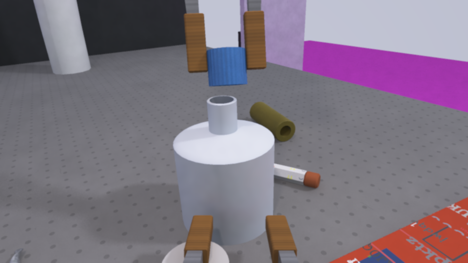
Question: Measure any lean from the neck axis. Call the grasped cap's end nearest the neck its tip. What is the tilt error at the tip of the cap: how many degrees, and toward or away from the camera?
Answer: 17° toward the camera
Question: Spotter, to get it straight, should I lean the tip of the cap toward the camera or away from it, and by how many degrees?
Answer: Away from the camera, 17°
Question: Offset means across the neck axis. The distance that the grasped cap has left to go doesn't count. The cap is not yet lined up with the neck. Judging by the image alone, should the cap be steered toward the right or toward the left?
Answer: Toward the left
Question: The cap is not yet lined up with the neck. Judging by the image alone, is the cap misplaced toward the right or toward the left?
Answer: Toward the right
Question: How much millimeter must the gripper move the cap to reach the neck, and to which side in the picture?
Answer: 3.7 mm to the left
